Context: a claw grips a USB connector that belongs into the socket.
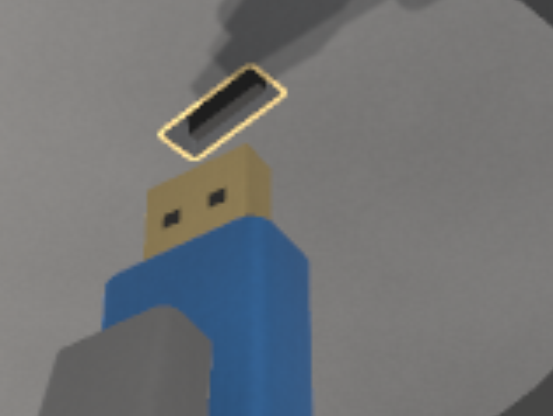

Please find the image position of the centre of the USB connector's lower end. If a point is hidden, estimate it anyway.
(208, 178)
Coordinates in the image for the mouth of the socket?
(221, 113)
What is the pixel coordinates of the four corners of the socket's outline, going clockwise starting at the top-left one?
(161, 134), (250, 66), (283, 92), (194, 158)
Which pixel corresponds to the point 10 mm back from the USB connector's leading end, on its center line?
(206, 255)
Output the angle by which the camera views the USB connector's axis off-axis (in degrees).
46
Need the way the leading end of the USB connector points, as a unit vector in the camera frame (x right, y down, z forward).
[0.01, -0.79, 0.61]
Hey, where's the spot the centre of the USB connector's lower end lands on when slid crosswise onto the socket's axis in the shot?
(226, 170)
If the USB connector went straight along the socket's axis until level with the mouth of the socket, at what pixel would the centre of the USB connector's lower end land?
(204, 121)
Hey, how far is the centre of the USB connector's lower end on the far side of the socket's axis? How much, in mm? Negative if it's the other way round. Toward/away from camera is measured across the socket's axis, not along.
+1
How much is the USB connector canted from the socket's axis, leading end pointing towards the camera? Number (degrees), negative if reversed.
+2
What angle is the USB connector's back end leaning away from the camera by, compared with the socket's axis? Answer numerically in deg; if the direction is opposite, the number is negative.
+2
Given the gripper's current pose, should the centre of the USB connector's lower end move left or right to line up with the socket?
right
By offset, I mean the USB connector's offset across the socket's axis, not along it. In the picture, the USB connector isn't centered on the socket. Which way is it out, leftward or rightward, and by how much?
Leftward, 2 mm
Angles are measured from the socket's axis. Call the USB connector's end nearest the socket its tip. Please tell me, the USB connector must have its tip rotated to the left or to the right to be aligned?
To the left.
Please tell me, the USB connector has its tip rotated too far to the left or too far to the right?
Too far to the right.
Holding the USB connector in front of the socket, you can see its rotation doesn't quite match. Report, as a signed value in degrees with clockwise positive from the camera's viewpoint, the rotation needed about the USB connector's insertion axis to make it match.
-9 degrees
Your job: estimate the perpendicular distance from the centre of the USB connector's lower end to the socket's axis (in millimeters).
2
